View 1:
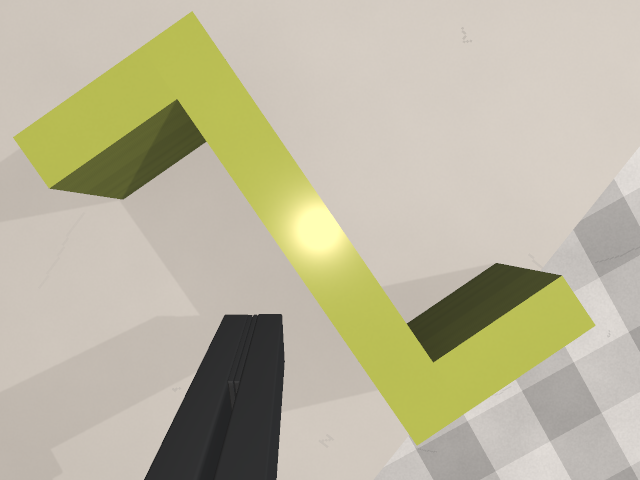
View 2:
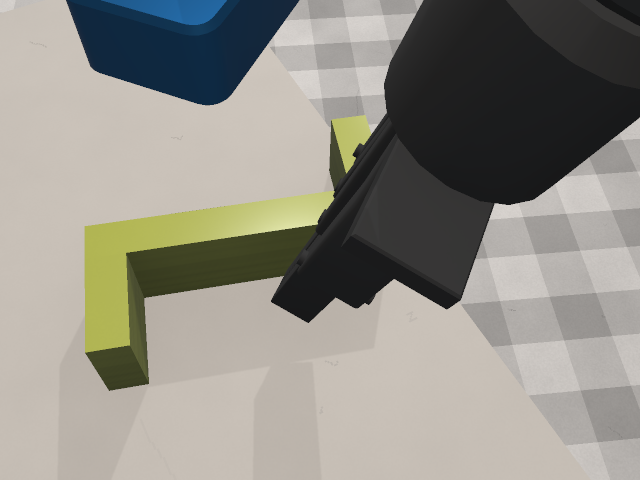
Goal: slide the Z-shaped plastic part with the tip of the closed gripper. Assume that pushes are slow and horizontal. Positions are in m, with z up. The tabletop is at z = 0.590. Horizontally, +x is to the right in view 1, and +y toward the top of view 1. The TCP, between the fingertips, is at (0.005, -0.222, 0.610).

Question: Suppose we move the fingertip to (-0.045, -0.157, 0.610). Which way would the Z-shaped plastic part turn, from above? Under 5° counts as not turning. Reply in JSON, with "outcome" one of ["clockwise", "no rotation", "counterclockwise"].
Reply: {"outcome": "clockwise"}
